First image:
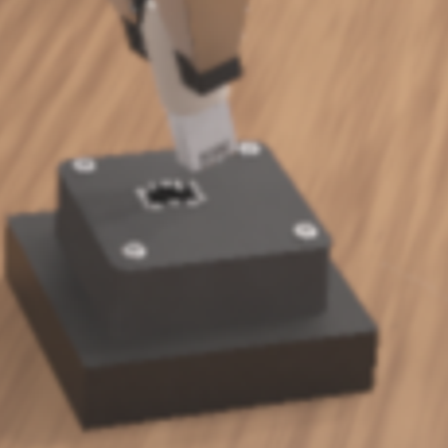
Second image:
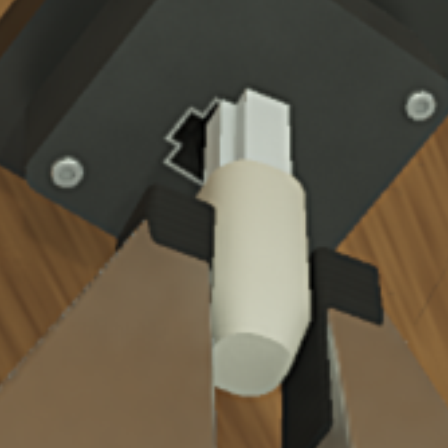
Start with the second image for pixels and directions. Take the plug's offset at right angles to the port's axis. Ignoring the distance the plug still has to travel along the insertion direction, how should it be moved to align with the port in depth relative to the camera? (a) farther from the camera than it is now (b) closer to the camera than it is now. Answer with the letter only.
a
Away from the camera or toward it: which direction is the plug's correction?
Away from the camera.
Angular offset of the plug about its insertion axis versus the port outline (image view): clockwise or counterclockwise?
counterclockwise
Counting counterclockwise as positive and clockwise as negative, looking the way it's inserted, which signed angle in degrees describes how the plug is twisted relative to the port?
14°
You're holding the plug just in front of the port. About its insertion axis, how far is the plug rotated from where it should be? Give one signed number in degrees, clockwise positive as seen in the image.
-14°
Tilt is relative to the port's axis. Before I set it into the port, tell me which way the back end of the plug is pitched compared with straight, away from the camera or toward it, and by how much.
Away from the camera by 7°
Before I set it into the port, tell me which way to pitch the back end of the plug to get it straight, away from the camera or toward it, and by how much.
Toward the camera by 7°
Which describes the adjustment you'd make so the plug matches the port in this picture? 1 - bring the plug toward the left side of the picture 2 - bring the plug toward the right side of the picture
1
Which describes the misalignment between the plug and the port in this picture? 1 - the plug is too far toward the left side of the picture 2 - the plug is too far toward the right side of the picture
2
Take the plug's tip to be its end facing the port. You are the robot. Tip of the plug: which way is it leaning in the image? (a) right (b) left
a
